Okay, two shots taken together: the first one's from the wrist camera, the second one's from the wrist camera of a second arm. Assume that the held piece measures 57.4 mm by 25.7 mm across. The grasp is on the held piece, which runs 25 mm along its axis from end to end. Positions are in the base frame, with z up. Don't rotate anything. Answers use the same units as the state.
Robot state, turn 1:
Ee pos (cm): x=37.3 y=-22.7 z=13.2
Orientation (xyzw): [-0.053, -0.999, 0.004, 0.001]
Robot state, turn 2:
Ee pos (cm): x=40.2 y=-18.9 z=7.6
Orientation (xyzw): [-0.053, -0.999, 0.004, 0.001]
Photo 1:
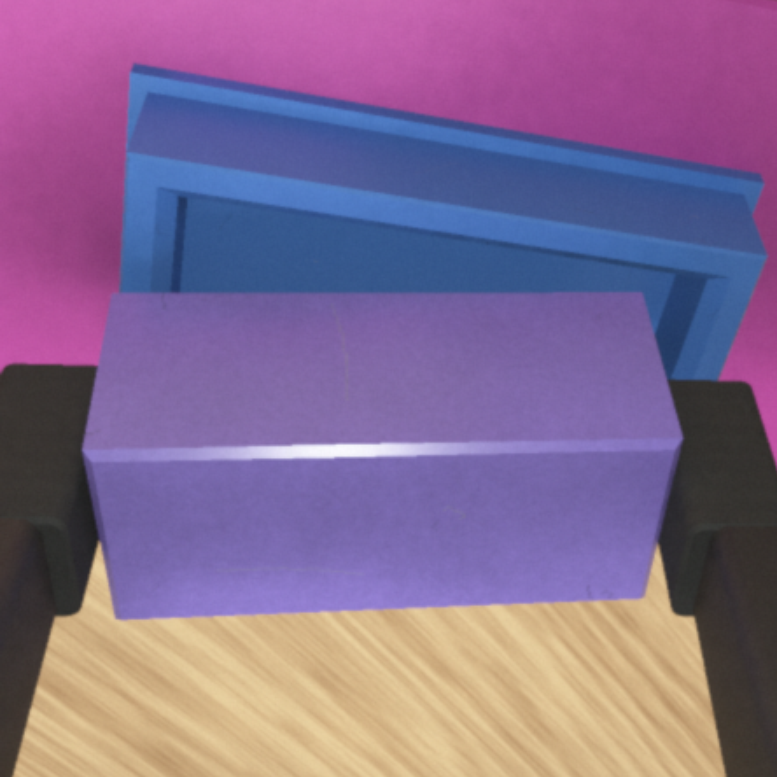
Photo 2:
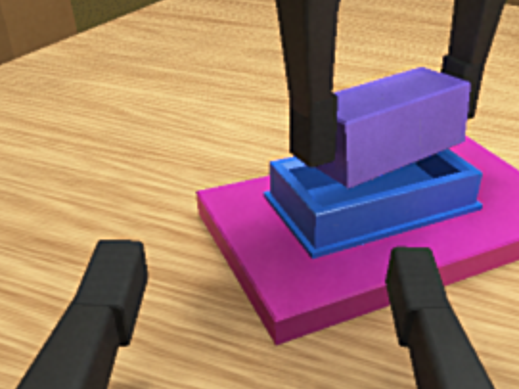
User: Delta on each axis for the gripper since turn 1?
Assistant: x=2.9 y=3.8 z=-5.6
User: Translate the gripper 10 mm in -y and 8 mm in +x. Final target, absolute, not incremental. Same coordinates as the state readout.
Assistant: x=41.0 y=-19.9 z=7.6
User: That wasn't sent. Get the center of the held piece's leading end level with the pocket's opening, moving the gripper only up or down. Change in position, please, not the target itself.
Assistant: x=0.0 y=0.0 z=-0.4
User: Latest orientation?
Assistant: [-0.053, -0.999, 0.004, 0.001]
